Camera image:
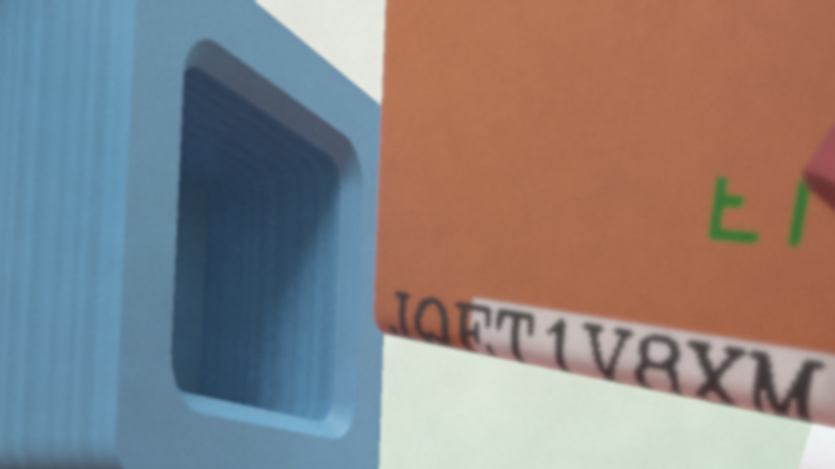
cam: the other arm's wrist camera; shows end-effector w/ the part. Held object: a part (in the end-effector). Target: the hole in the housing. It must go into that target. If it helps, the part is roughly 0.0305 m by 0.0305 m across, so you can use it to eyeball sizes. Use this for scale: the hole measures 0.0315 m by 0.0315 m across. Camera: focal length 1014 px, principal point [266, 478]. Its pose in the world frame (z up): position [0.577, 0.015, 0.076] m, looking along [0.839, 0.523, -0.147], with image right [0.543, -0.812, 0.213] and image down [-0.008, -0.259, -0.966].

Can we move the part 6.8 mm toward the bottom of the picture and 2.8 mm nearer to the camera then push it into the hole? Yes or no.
No. Tilt the part's tail end 9.9 degrees toward the top of the picture and 17.3 degrees further from the camera, pivoting on its tip. Turn it 18.6 degrees clockwise, as seen from its tail end. Then make that move, and push it straight in.
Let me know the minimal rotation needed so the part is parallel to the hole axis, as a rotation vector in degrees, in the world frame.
[-14, 3, 13]
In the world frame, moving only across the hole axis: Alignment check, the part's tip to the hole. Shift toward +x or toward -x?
-x
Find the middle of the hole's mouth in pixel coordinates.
[280, 259]
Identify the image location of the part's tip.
[489, 156]
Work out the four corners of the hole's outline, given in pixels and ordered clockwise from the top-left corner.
[197, 50], [356, 160], [346, 424], [182, 387]
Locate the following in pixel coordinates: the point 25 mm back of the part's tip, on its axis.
[757, 166]
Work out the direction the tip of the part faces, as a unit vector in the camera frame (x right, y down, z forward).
[-0.66, -0.25, 0.71]
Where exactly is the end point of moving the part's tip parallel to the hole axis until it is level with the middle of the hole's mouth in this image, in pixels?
[285, 191]
